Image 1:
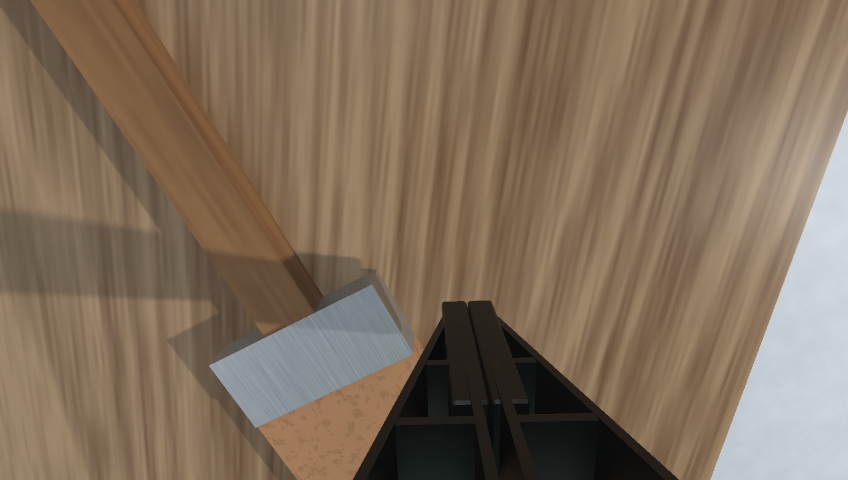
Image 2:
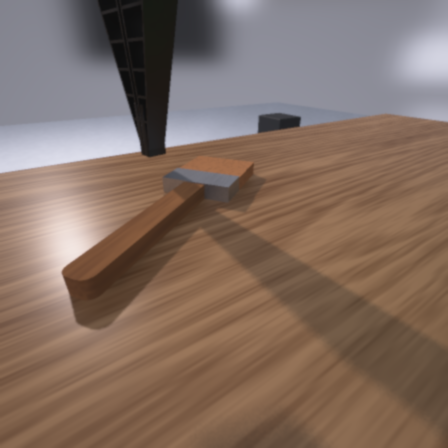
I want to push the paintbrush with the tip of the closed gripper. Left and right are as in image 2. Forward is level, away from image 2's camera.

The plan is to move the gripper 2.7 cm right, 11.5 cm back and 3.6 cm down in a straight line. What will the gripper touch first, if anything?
The paintbrush
